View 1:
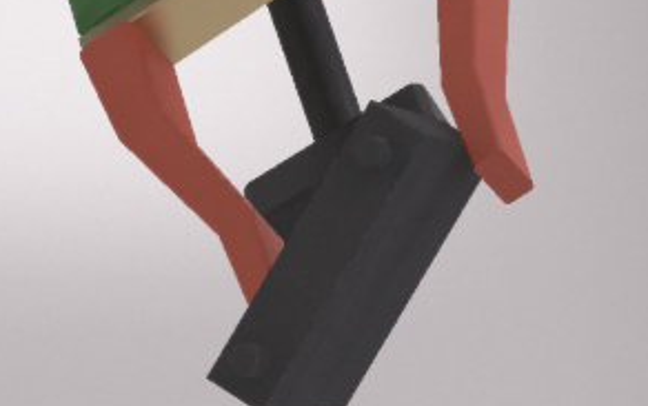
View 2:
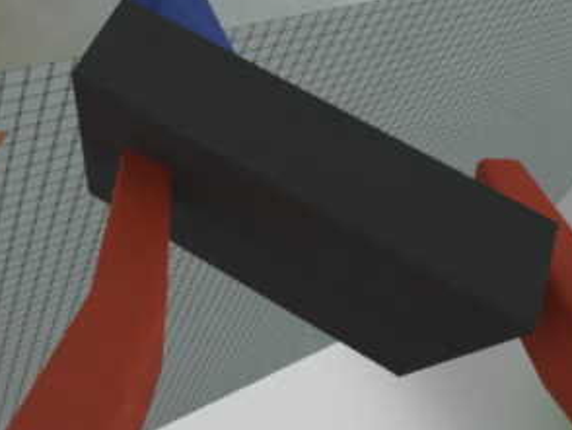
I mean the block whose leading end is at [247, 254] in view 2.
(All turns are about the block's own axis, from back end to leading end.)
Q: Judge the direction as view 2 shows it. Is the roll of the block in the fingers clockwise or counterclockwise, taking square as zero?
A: Clockwise

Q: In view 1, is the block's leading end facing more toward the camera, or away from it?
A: Toward
